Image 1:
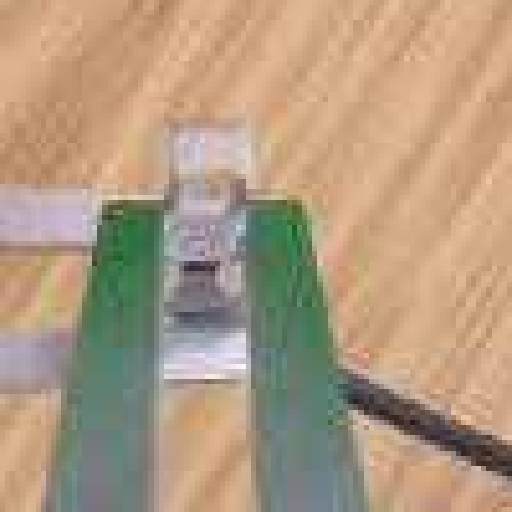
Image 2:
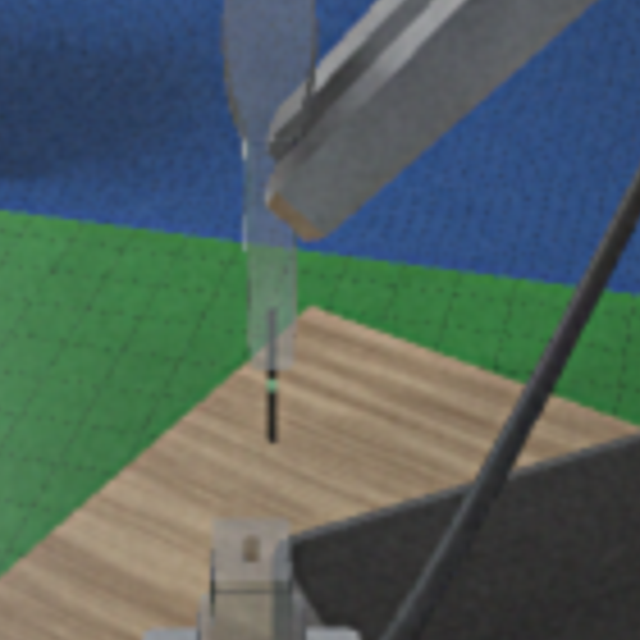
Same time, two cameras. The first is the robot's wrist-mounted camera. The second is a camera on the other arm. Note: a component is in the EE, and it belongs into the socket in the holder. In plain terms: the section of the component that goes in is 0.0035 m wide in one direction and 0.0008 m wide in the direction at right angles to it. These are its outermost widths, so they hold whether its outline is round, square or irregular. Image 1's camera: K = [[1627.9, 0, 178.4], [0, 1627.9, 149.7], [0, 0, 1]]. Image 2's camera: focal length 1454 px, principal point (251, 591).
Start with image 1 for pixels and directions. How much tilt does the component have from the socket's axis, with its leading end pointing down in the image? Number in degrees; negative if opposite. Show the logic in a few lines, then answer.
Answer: Leading end at (199, 259)
30 mm back along its center line: (204, 178)
If it were straight, that would be at (198, 183)
The difference has a component of 5.5 px up in the image
At about 11.78 px/mm, that's 5.5 / 11.78 = 0.5 mm
Its back end leans asin(0.5 / 30) = 1° that way, so its leading end points down in the image
Answer: +1
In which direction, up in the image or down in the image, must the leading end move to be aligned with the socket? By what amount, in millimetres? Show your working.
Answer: Leading end at (199, 259), socket at (198, 265)
Gap along the axis ≈ 11.6 mm
Pushed straight in, it lands at (199, 281)
Its miss has a component of 16.3 px down in the image
Scale that way ≈ 9.2 px/mm
Offset = 16.3 / 9.2 = 1.8 mm
Answer: 1.8 mm up
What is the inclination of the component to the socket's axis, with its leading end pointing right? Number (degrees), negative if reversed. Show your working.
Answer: Leading end at (199, 259)
30 mm back along its center line: (204, 178)
If it were straight, that would be at (198, 183)
The difference has a component of 6.7 px right
At about 12.17 px/mm, that's 6.7 / 12.17 = 0.6 mm
Its back end leans asin(0.6 / 30) = 1° that way, so its leading end points left
Answer: -1
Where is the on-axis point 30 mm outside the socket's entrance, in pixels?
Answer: (197, 197)
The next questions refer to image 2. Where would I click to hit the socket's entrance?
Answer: (251, 548)
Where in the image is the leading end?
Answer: (272, 432)
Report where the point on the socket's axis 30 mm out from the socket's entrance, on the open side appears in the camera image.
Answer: (251, 221)
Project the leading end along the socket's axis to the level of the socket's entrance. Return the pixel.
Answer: (271, 548)
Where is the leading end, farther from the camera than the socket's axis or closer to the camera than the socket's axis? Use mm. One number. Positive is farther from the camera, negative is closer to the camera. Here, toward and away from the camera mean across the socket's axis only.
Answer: +0.1
